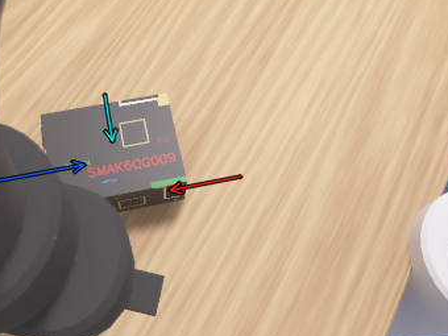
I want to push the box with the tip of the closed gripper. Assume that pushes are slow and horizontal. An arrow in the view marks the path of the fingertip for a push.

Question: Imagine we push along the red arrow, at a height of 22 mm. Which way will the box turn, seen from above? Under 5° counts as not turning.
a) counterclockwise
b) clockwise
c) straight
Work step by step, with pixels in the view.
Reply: The push goes from (240, 176) to (170, 190).
In the view, it goes mostly left.
The center of mass is at (113, 157).
The push's line passes below the center of mass.
Pushing left, below the center of mass, turns it clockwise.
Answer: b
